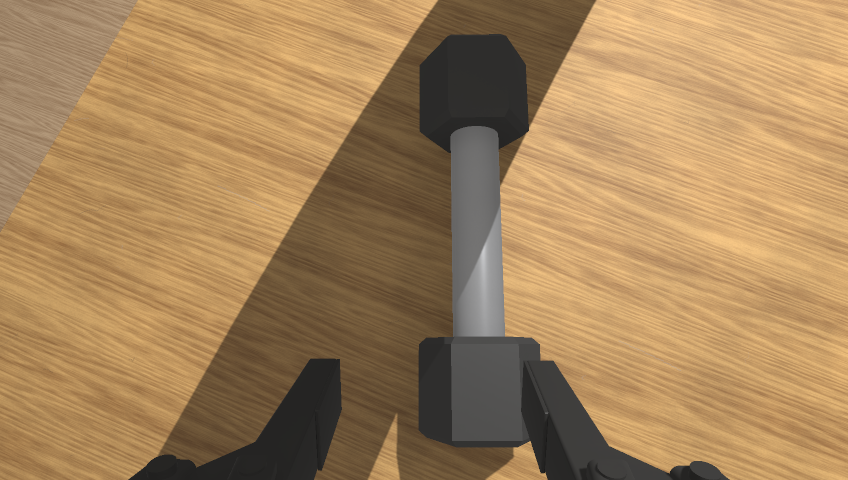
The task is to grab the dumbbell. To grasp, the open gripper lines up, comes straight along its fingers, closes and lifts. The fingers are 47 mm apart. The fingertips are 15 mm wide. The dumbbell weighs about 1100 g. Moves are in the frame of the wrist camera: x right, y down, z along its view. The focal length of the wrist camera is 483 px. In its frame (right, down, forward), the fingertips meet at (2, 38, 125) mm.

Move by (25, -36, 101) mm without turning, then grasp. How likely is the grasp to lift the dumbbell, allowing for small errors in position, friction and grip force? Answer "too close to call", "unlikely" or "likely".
too close to call
